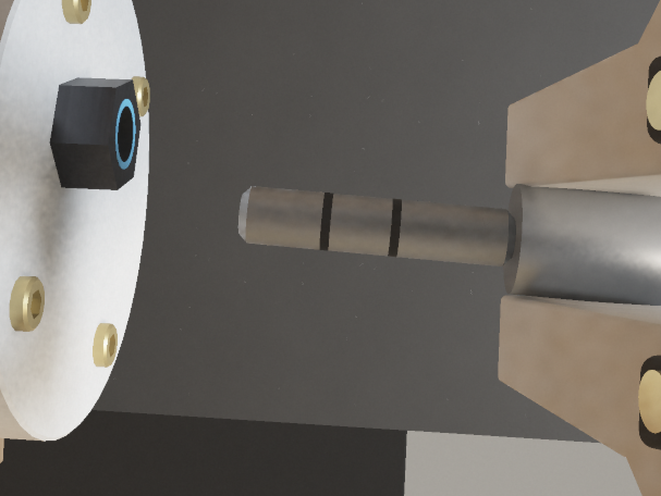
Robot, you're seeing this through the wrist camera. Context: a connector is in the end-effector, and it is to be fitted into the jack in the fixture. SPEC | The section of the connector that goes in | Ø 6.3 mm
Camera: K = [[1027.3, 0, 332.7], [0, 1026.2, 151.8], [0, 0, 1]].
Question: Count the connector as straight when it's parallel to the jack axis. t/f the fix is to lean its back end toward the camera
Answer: true
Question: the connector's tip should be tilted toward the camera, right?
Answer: no
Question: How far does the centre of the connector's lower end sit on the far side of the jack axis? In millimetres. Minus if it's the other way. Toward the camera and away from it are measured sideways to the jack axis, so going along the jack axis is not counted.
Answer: -9
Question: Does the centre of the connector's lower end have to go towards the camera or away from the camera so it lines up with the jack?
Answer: away
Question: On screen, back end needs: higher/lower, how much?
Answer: Higher, 2.5°
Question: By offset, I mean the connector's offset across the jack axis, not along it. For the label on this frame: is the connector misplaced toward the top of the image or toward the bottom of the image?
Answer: Bottom
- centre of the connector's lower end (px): (241, 213)
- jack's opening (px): (125, 134)
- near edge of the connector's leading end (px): (238, 214)
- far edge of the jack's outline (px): (132, 135)
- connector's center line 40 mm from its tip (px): (603, 246)
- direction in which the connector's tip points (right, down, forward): [-1.00, -0.09, 0.03]
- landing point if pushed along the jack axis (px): (98, 206)
